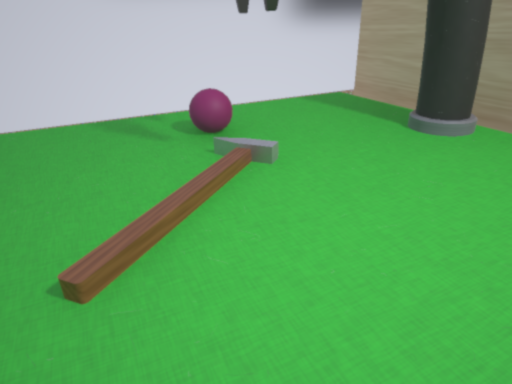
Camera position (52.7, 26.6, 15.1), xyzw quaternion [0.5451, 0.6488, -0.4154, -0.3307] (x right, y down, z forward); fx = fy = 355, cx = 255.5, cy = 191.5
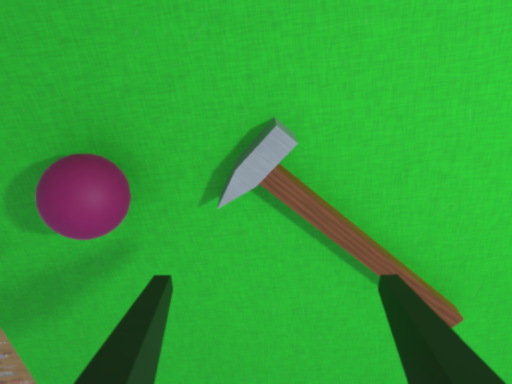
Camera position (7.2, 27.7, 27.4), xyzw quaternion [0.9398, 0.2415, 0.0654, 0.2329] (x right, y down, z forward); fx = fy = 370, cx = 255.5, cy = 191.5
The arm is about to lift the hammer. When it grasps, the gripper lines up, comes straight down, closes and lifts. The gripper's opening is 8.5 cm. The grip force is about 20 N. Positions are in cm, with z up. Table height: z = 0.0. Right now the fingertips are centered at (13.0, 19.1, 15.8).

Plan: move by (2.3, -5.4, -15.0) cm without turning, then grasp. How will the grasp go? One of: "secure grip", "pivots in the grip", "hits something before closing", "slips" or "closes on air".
hits something before closing

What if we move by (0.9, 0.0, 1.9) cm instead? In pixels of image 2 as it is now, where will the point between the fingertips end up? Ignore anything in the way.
(300, 325)

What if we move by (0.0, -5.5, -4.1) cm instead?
(223, 296)
